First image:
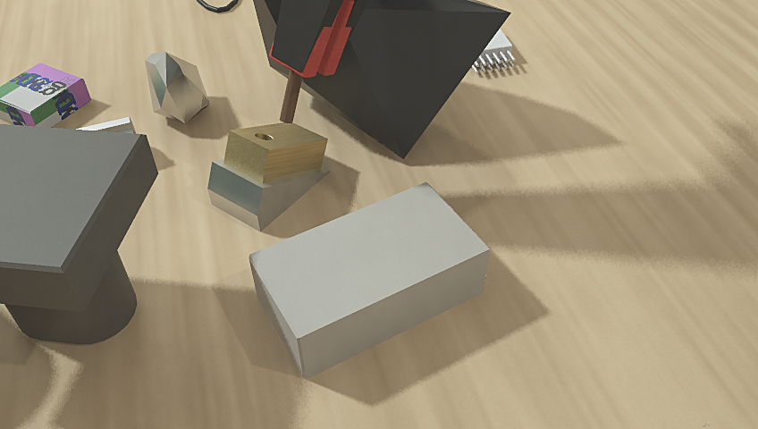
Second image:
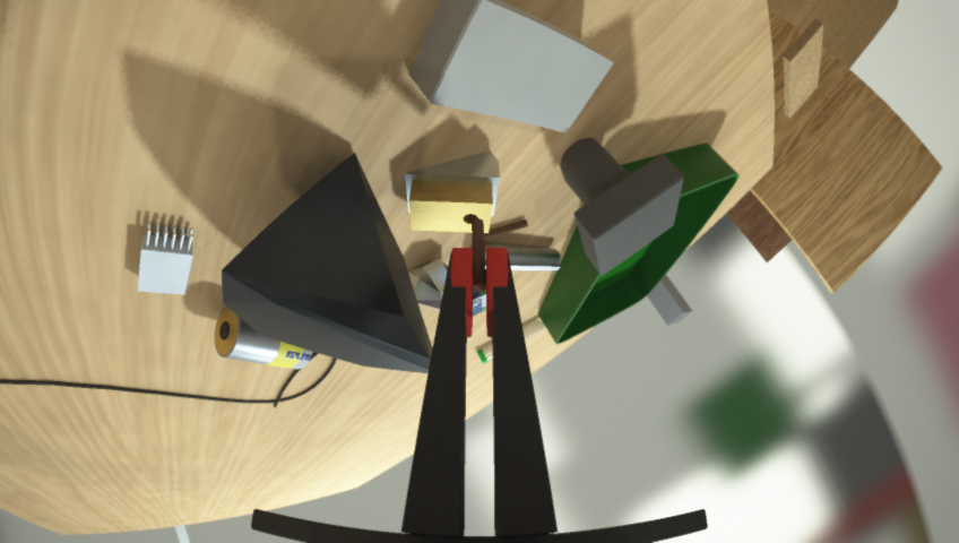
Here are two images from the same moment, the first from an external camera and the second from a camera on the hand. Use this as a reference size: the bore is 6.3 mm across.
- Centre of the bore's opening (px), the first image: (264, 136)
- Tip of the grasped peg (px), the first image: (286, 120)
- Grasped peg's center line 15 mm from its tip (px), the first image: (295, 79)
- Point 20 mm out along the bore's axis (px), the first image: (274, 83)
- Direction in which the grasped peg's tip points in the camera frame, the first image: [-0.25, 0.88, 0.41]
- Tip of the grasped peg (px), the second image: (477, 222)
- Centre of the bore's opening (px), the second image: (470, 219)
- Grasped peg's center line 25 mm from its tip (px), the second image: (479, 276)
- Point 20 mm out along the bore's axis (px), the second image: (470, 257)
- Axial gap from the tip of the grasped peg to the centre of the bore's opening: 9.9 mm
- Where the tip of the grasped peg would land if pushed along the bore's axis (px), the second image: (477, 203)
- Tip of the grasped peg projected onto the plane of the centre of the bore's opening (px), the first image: (280, 147)
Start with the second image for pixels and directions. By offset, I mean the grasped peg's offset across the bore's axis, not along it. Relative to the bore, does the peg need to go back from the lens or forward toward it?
Back from the lens, 9.6 mm.
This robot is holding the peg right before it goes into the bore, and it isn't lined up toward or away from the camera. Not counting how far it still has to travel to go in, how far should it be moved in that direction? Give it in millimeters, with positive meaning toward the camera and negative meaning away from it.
-9.6 mm
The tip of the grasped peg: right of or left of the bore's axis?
Right
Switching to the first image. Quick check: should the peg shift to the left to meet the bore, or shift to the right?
It should shift to the left.
